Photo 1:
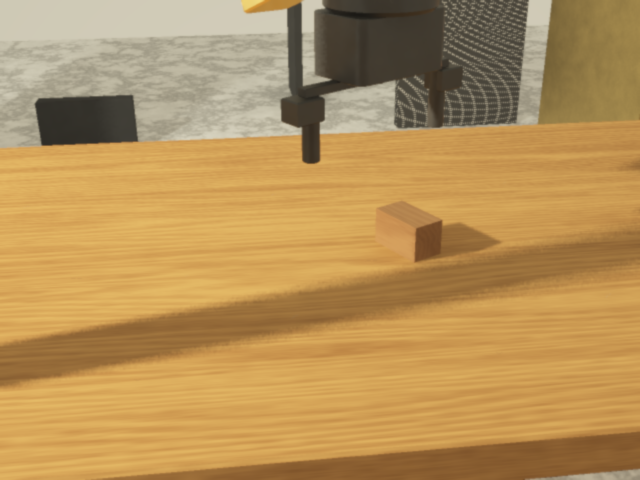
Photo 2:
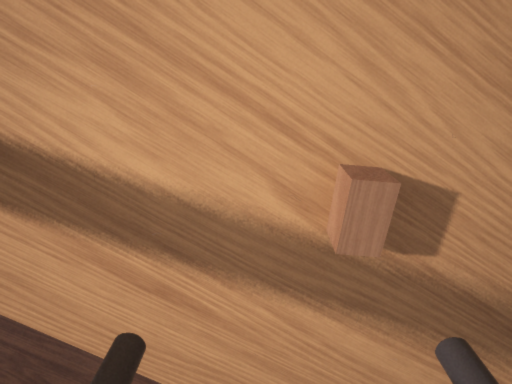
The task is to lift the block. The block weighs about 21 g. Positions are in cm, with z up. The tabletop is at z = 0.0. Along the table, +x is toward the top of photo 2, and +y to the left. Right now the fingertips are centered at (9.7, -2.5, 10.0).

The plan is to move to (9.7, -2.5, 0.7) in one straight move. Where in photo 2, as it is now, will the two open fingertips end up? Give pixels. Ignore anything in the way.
(197, 223) and (357, 224)

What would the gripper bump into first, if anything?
The block
